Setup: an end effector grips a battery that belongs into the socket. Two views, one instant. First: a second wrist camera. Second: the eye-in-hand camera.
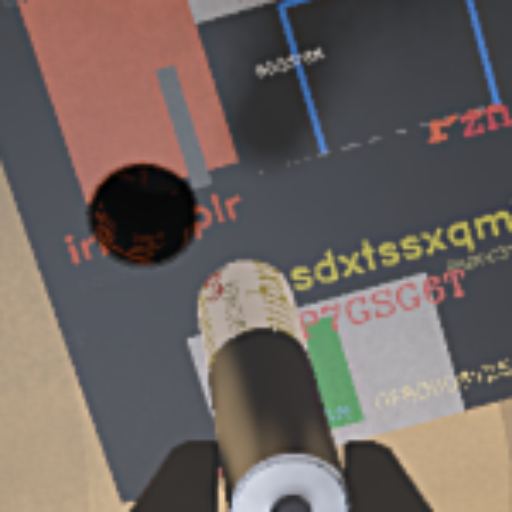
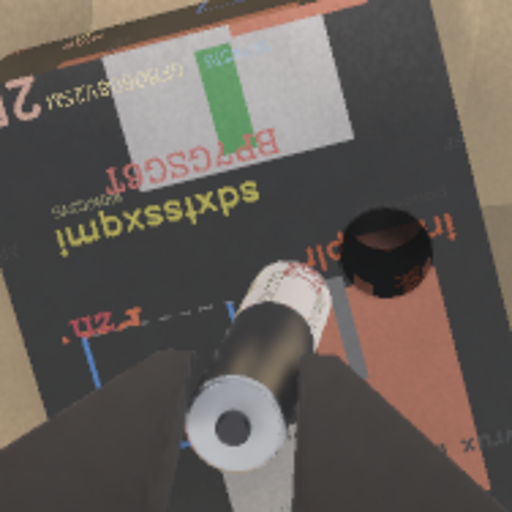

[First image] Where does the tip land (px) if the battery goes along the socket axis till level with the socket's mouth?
(244,220)
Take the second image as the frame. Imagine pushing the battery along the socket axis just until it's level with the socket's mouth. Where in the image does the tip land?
(298,245)
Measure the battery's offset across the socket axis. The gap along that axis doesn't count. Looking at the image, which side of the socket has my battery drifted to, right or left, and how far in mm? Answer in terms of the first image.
Right, 13 mm
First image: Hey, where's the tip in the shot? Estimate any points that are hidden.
(245,303)
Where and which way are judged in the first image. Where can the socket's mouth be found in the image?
(143,215)
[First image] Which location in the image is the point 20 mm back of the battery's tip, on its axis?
(262,384)
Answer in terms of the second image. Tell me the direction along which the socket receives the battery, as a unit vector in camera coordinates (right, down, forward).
[0.03, -0.22, 0.97]
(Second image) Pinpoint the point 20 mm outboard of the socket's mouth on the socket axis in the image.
(388,296)
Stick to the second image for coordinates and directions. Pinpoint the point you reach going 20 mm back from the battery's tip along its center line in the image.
(268,349)
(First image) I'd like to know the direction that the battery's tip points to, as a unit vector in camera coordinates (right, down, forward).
[-0.10, -0.26, 0.96]
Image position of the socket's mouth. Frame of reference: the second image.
(386,254)
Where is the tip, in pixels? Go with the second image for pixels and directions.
(290,299)
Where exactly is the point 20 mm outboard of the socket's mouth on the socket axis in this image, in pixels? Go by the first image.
(133,277)
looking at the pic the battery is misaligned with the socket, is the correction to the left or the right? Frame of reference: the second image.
to the right
